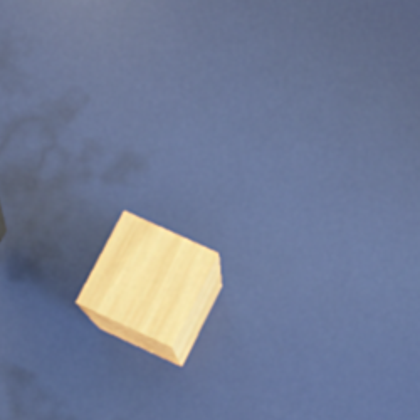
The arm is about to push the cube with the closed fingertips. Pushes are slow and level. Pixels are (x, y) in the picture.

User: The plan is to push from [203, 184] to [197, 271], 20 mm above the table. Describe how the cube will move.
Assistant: It slides, and turns clockwise by about 20° (seen from above).
